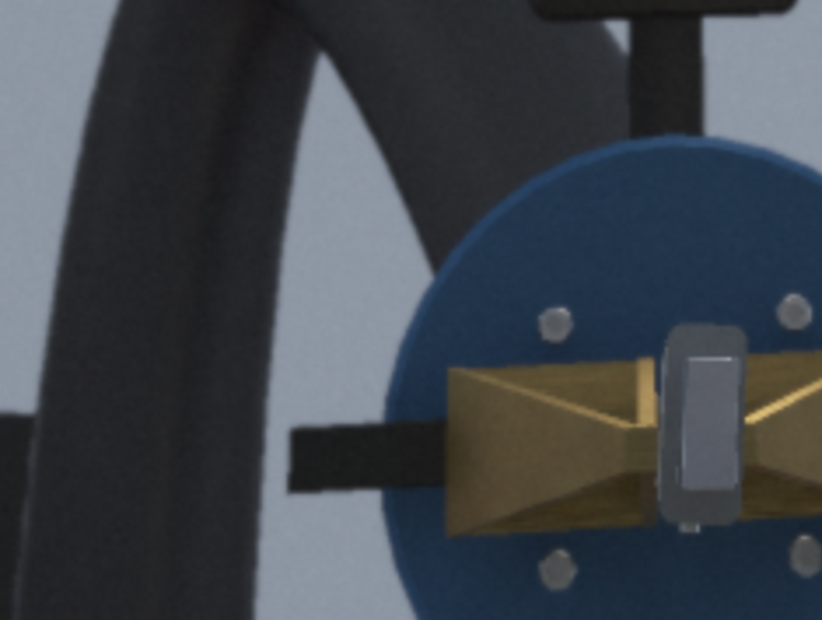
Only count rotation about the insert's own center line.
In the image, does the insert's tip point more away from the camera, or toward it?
toward
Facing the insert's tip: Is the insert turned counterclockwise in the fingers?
no
